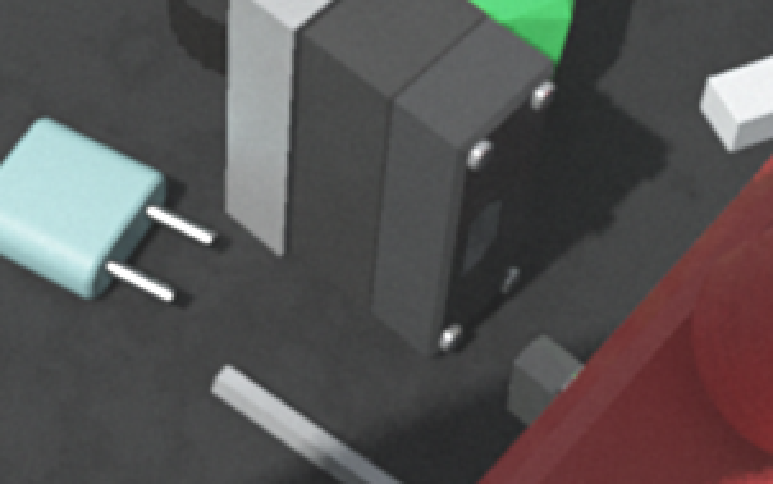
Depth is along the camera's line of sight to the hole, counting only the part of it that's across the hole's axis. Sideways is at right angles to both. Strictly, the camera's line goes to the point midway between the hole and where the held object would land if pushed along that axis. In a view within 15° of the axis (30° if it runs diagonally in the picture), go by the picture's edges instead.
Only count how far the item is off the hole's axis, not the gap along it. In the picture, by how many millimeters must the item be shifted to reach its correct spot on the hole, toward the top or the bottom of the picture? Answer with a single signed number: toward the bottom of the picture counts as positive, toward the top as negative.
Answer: -18.1 mm
